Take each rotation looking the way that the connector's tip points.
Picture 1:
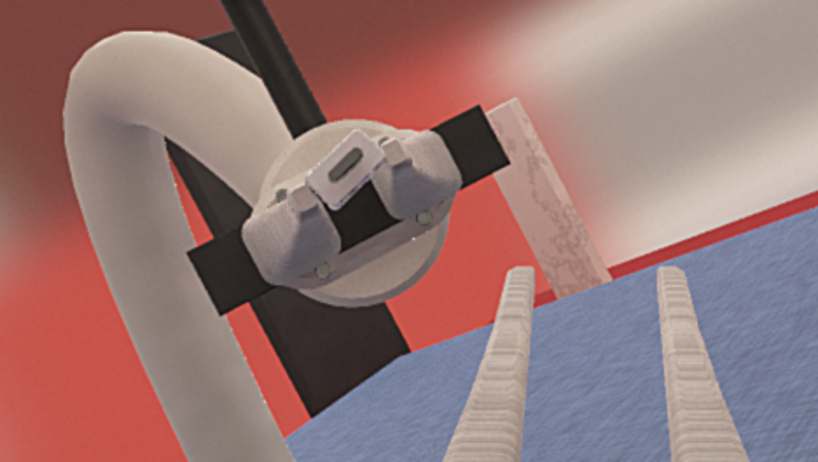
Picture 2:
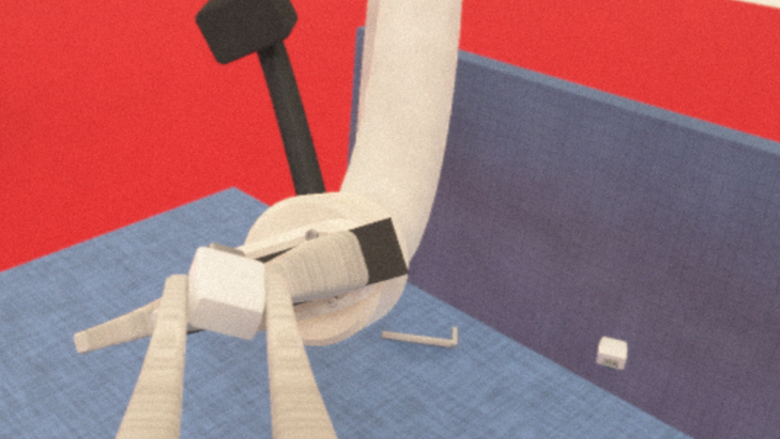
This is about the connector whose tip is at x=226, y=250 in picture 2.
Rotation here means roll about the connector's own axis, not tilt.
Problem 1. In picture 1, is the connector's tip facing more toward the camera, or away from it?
Toward
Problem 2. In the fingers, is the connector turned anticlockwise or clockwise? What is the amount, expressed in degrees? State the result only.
18° clockwise
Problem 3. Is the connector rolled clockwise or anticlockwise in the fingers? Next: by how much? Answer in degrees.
18° clockwise
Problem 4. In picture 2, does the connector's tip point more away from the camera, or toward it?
Away
